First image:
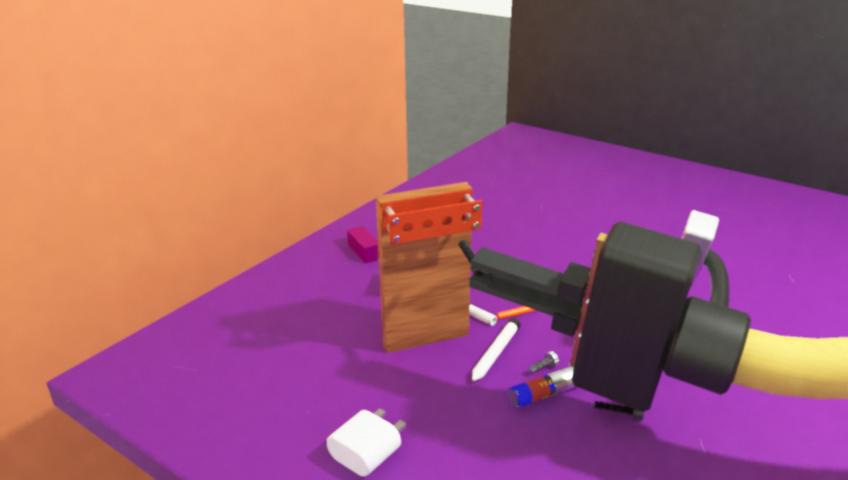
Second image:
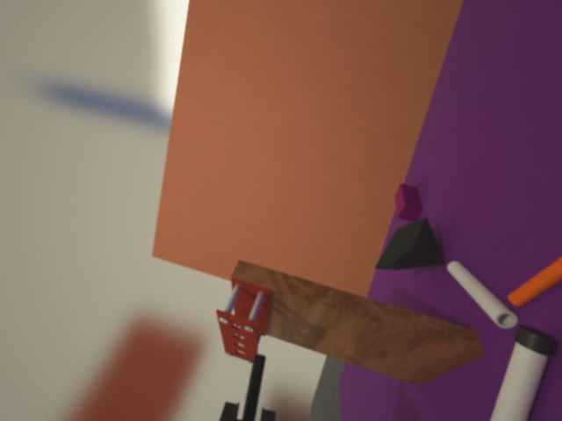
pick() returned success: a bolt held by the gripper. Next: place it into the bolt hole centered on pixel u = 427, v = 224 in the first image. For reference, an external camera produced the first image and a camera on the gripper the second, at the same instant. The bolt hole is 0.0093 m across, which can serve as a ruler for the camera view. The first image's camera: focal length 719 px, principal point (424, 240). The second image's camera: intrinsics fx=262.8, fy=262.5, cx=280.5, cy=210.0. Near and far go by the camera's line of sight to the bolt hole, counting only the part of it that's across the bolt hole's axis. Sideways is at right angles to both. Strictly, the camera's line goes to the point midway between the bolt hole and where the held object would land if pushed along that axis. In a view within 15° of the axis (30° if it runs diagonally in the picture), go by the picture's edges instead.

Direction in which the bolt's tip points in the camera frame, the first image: [-0.33, -0.57, 0.75]
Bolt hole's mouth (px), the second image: (239, 345)
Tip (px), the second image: (260, 356)
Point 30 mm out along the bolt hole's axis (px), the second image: (222, 393)

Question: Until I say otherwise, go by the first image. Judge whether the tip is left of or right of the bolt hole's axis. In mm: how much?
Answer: Right, 13.5 mm

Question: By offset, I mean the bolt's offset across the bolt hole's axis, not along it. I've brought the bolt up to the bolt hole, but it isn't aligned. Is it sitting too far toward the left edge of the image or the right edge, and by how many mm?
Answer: The right edge, 13.5 mm
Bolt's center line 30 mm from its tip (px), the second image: (249, 416)

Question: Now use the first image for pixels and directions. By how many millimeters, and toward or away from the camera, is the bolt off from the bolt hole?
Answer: 30.3 mm away from the camera.

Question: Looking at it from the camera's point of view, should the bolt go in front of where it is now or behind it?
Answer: front

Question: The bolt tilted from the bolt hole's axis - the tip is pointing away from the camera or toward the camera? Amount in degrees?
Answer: Toward, 7°
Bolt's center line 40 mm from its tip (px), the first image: (480, 271)
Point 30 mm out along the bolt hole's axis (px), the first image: (440, 241)
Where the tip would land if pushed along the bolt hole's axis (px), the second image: (264, 341)
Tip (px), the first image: (462, 243)
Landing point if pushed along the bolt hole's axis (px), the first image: (458, 238)

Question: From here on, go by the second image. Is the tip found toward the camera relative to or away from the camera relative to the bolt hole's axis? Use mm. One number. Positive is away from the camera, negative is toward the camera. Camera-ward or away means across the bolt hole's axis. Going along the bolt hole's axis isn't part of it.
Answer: -29.5
